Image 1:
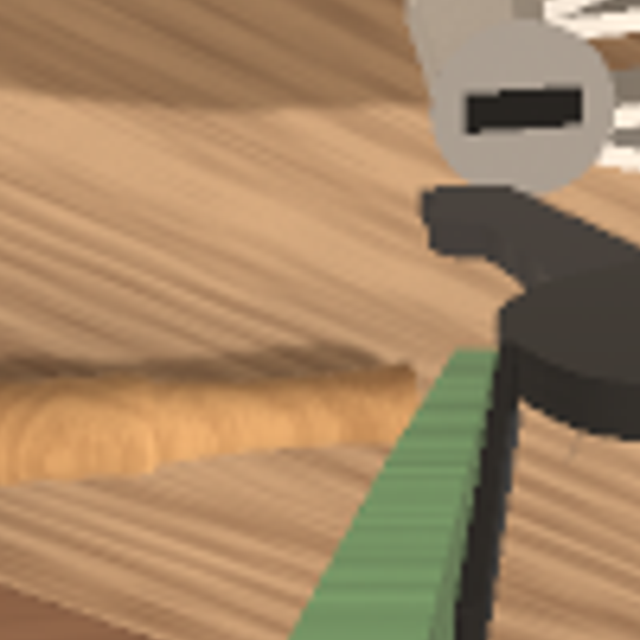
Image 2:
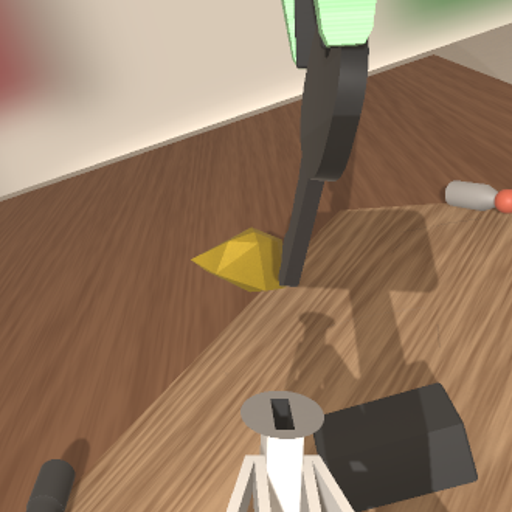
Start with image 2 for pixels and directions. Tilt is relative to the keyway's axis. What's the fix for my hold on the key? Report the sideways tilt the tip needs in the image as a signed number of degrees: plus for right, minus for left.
8°
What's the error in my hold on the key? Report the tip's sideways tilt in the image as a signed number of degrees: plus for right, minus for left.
-8°
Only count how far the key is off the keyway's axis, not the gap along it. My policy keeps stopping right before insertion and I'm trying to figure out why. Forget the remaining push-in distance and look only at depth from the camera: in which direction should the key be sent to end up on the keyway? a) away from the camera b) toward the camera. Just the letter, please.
b
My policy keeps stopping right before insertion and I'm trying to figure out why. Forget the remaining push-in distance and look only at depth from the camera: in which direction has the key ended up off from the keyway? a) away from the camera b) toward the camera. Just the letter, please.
a
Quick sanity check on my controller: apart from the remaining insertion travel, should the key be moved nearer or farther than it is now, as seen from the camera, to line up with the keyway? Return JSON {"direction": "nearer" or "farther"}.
{"direction": "nearer"}
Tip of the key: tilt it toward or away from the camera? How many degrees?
Toward, 19°
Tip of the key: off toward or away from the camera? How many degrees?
Away, 19°
